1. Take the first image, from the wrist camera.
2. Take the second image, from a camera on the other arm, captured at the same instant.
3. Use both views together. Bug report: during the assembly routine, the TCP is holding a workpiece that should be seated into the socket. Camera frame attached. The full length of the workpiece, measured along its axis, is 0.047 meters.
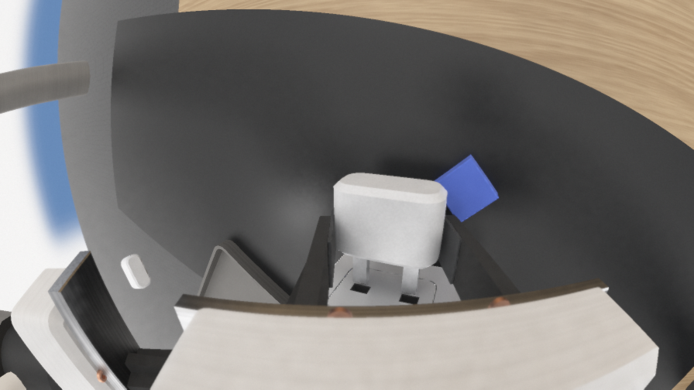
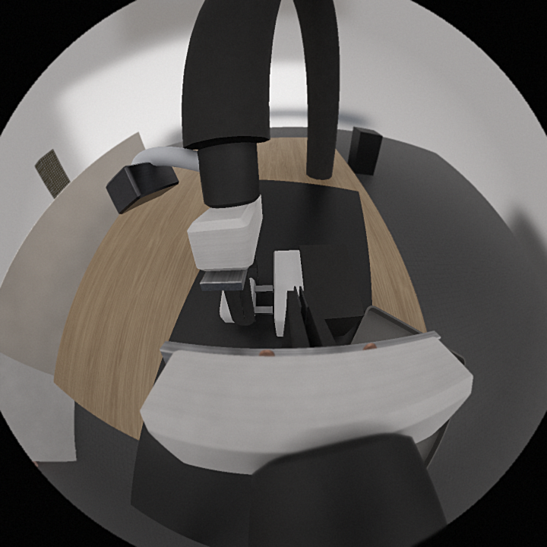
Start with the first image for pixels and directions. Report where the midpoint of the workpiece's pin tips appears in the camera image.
(384, 286)
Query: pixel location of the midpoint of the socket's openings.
(384, 294)
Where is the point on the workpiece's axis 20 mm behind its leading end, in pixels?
(387, 247)
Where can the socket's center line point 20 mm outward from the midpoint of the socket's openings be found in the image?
(387, 254)
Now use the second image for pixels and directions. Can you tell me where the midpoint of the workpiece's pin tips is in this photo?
(273, 299)
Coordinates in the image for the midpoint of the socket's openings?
(275, 296)
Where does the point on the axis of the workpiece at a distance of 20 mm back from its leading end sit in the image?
(252, 299)
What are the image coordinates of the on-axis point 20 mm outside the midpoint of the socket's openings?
(253, 297)
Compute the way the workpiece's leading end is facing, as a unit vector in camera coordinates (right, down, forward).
[1.00, -0.03, -0.03]
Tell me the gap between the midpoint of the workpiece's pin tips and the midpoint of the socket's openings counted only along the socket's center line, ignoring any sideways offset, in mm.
2
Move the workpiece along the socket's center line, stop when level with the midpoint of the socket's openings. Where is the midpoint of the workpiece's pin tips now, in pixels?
(275, 299)
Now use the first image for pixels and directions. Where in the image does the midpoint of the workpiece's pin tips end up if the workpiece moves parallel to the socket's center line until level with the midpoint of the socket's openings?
(384, 289)
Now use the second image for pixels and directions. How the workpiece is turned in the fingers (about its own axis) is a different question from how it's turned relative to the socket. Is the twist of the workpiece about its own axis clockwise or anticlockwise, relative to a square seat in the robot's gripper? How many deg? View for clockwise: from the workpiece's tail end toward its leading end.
23 deg clockwise
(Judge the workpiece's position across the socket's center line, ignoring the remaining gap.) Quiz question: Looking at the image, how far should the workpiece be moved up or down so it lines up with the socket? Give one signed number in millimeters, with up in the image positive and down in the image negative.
+2 mm
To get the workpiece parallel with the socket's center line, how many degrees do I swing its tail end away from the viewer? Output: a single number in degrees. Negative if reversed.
0
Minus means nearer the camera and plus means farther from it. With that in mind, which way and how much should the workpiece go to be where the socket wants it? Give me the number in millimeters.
-2 mm
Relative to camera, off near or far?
Far
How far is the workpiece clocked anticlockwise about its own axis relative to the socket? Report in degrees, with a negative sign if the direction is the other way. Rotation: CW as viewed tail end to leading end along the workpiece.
0
